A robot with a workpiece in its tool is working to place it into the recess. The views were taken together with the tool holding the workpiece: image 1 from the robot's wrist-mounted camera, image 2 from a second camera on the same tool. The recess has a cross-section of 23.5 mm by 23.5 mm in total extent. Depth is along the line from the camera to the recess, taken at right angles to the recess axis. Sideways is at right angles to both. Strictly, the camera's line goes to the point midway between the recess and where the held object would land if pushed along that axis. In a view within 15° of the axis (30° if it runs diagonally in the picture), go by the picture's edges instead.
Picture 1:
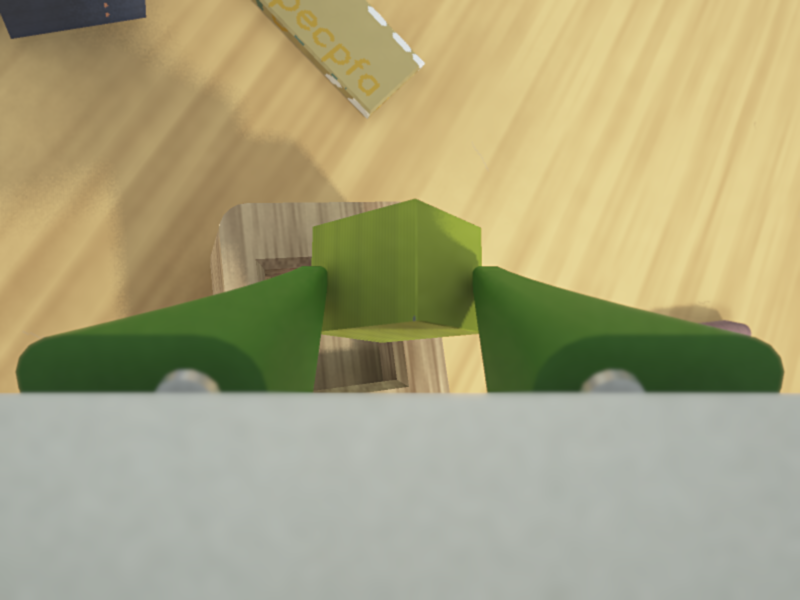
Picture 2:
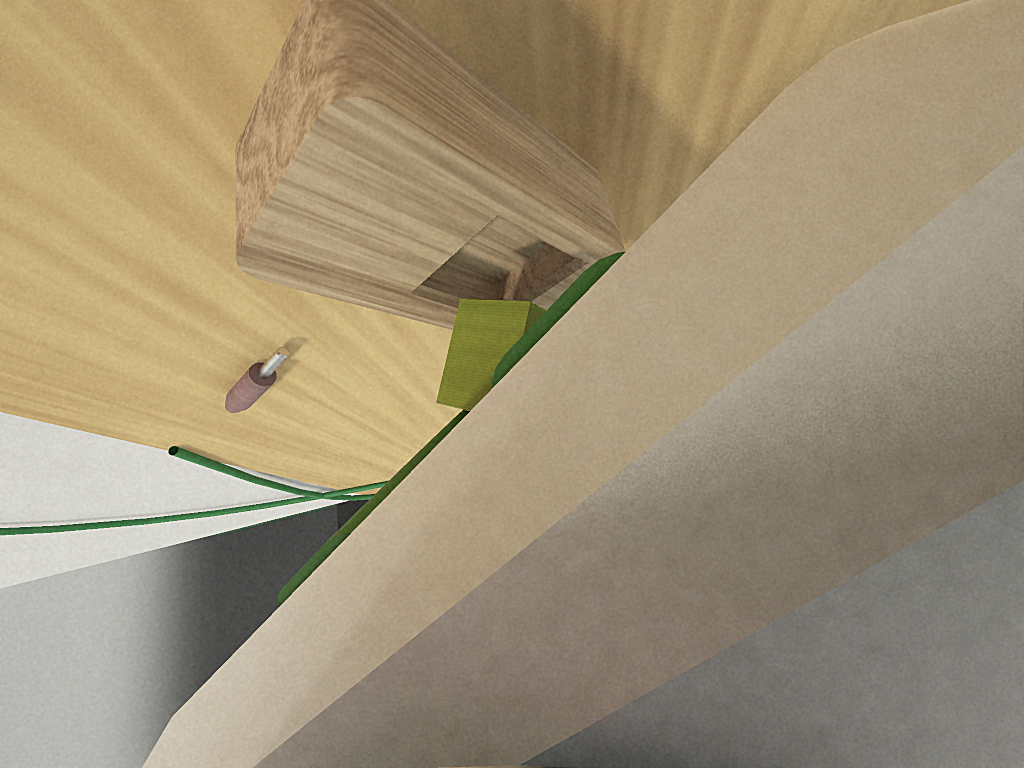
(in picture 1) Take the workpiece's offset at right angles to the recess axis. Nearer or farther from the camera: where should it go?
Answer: nearer
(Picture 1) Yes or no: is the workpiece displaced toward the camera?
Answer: No
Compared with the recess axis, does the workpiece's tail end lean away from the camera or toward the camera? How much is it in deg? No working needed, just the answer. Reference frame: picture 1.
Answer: Away, 25 degrees
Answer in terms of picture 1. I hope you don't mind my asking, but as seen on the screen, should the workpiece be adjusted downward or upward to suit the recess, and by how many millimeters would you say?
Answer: Downward, 5 mm
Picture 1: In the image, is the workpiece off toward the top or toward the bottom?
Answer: Top
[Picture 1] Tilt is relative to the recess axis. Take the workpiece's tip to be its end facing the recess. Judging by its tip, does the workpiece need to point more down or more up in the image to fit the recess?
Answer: down
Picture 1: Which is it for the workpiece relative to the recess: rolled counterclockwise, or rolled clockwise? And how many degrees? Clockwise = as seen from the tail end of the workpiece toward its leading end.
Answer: Clockwise, 8 degrees
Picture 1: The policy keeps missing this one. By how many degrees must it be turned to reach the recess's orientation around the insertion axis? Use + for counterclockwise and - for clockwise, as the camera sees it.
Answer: 8°
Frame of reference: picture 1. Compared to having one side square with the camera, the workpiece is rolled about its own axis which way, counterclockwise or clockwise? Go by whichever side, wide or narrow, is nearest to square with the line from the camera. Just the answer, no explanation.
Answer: Clockwise
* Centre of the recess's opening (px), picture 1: [334, 324]
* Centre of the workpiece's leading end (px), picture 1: [348, 287]
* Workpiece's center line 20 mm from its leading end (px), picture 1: [437, 272]
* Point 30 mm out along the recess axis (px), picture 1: [389, 296]
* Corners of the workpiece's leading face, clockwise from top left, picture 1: [312, 226], [382, 248], [381, 342], [308, 333]
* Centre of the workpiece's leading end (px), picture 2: [519, 313]
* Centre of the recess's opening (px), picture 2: [500, 278]
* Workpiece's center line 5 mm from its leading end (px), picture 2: [514, 335]
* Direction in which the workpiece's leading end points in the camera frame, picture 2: [0.22, -0.97, 0.04]
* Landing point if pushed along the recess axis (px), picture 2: [514, 289]
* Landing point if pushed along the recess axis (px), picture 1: [339, 293]
